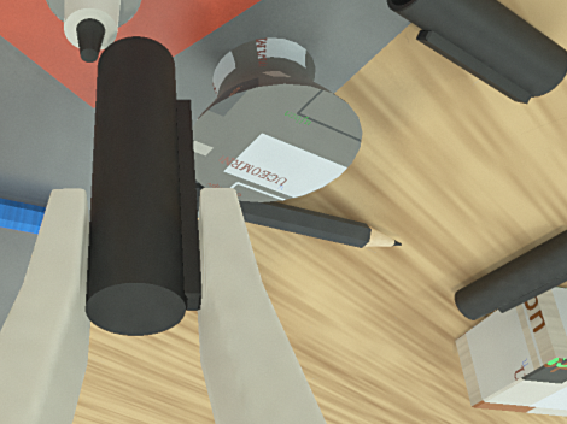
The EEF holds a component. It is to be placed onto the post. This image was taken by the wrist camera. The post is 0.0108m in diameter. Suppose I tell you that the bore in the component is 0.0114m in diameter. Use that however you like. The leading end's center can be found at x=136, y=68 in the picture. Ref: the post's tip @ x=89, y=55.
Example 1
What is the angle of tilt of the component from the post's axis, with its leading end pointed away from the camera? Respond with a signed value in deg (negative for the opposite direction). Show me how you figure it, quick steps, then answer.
If it were straight, the component would be seen about 43° from end-on
It's seen about 39° from end-on
Its tail end leans 43 - 39 = 4° towards the camera, so its leading end points away from the camera
Answer: 4
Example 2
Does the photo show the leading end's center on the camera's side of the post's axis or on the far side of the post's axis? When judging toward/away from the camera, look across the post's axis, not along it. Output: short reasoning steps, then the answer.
Leading end at x=136, y=68, post at x=89, y=55
Gap along the axis ≈ 0.6 mm
Pushed straight on, it lands at x=136, y=65
Its miss has a component of 7.4 px away from the camera
Scale that way ≈ 4.32 px/mm
Offset = 7.4 / 4.32 = 1.7 mm
Answer: far side
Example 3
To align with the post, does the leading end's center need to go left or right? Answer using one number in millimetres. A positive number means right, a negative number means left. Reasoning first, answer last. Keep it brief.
Leading end at x=136, y=68, post at x=89, y=55
Gap along the axis ≈ 0.6 mm
Pushed straight on, it lands at x=136, y=65
Its miss has a component of 47.5 px right
Scale that way ≈ 5.6 px/mm
Offset = 47.5 / 5.6 = 8.5 mm
Answer: -8.5
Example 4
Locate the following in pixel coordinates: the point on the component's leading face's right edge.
x=175, y=69
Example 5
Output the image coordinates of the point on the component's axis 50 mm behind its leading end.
x=135, y=302
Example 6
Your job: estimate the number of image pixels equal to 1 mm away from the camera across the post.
4.4
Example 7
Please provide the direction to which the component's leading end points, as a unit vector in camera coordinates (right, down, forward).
[0.00, -0.83, 0.56]
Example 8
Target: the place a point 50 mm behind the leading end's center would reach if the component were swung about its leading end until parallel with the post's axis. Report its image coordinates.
x=133, y=313
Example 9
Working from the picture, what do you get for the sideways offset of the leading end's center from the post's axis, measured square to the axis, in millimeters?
8.6 mm
